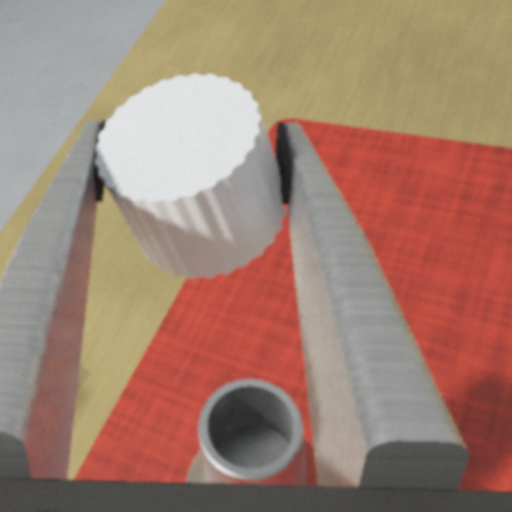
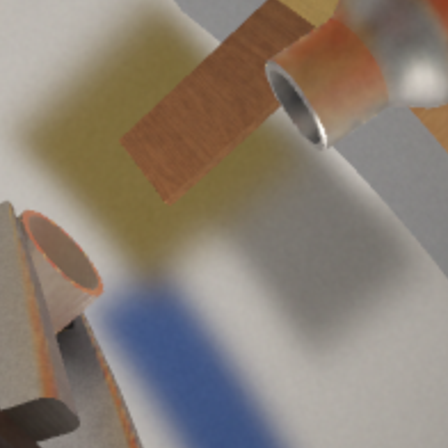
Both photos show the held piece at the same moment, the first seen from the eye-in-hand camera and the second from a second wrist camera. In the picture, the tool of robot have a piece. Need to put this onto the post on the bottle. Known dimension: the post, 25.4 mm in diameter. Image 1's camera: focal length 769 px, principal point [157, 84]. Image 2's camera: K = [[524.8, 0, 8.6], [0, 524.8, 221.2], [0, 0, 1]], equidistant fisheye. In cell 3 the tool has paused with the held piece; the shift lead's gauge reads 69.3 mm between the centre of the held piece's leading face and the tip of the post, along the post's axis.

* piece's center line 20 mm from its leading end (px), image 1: [179, 142]
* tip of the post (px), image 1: [250, 425]
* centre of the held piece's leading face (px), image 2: [64, 251]
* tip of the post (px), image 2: [294, 107]
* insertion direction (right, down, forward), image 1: [0.14, 0.79, 0.59]

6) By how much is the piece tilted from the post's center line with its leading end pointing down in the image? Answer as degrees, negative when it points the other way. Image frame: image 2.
-11

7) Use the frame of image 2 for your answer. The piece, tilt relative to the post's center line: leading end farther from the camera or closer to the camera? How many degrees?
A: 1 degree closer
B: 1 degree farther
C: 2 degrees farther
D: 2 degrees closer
D

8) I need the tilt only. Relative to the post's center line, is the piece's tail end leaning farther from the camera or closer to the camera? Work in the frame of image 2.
farther
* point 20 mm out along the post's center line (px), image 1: [243, 378]
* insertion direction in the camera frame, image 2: [0.79, -0.52, -0.33]
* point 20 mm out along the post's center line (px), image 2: [227, 151]
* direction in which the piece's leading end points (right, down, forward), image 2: [0.66, -0.67, -0.33]
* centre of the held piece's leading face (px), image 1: [209, 211]
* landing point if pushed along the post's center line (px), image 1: [238, 404]
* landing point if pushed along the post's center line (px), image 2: [287, 107]

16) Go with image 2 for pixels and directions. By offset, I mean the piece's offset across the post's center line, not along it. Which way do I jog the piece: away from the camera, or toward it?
toward
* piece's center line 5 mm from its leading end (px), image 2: [51, 263]

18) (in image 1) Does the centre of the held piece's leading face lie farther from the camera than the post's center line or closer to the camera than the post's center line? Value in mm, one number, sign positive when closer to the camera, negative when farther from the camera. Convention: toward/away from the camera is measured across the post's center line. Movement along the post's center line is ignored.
-5.7

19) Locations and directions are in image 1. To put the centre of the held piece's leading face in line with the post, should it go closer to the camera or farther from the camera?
closer

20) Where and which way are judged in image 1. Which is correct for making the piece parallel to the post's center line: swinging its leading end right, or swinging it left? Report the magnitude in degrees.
left, 10 degrees
